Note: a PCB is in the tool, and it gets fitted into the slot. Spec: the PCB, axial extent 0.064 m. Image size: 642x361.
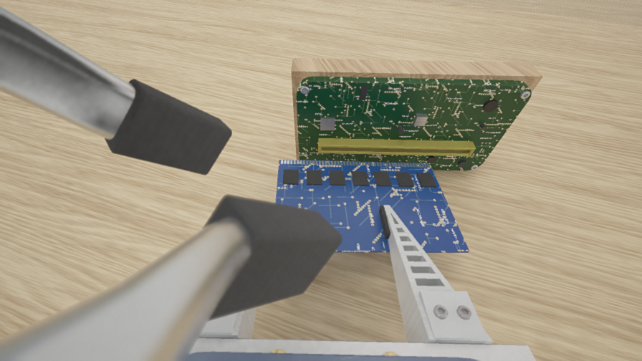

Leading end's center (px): (355, 162)
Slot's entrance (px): (395, 151)
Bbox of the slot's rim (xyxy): [322, 147, 469, 154]
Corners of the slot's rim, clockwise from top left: (323, 147), (469, 150), (467, 154), (322, 151)
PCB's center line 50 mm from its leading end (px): (368, 227)
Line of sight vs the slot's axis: 47°
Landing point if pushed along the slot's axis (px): (354, 149)
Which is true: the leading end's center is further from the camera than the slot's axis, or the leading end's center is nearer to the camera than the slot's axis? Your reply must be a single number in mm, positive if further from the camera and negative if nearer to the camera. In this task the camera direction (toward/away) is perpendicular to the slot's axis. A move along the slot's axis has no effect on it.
-8.5
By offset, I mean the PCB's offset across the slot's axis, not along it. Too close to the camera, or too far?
Too close.
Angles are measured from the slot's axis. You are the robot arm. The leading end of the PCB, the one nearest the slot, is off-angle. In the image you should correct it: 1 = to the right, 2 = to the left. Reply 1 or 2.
1
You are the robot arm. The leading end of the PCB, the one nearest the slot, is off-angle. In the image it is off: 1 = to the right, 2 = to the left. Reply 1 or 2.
2
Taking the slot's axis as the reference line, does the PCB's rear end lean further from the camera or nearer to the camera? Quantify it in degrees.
Nearer, 3°
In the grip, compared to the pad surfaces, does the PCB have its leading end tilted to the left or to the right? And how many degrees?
Left, 3°
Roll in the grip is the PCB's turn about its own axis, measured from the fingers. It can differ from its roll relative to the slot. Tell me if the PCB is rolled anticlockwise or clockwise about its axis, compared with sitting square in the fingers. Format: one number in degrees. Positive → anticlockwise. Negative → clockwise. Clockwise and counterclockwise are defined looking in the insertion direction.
-3
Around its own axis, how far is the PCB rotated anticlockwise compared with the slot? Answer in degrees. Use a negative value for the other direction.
-3
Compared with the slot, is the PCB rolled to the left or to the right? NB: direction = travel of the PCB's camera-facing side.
Right
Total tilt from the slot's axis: 5°
